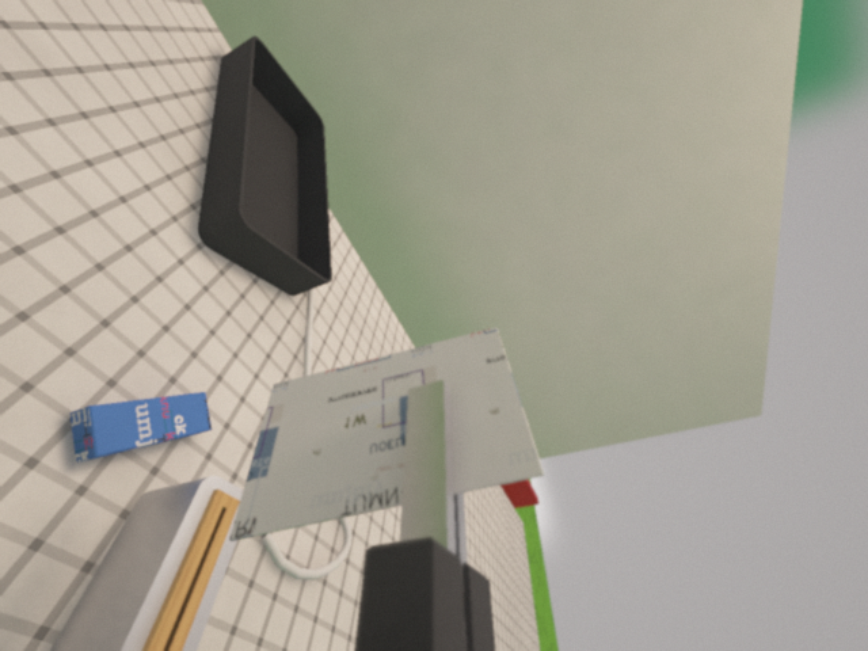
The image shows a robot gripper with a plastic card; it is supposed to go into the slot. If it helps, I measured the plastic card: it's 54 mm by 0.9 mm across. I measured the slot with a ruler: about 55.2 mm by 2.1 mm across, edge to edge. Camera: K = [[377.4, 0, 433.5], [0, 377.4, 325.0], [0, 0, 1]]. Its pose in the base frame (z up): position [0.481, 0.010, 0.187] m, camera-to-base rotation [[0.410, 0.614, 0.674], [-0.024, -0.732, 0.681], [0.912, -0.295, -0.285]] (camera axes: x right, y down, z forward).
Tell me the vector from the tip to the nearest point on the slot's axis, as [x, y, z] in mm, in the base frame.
[31.0, -28.8, 0.0]
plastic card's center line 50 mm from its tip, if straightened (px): (390, 415)
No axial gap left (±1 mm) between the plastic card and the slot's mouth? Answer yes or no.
no
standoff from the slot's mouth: 47.1 mm
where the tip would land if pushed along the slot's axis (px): (153, 476)
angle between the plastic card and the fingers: 96°
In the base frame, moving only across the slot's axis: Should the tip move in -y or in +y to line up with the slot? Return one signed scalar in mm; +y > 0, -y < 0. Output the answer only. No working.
-28.8
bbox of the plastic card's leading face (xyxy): [229, 387, 273, 536]
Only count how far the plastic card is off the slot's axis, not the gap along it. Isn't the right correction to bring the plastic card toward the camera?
No
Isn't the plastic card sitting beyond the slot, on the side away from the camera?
No
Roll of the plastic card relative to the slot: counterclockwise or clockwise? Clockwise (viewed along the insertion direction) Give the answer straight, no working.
counterclockwise
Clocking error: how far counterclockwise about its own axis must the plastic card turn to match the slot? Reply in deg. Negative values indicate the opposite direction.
-2
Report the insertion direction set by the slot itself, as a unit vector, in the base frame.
[0.00, 0.00, -1.00]
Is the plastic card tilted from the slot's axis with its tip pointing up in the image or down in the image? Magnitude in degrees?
down, 1°
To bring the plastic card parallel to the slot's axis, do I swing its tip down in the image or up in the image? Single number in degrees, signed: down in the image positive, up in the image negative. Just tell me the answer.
-1
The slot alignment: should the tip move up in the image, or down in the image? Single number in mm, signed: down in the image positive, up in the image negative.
38.5
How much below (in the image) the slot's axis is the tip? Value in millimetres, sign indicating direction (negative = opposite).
-38.5
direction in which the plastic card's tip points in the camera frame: [-0.96, 0.25, 0.11]
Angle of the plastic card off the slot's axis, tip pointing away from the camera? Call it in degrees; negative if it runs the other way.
-11
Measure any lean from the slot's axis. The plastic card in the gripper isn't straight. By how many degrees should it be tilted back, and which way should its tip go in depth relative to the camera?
11°, tip away from the camera
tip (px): (255, 450)
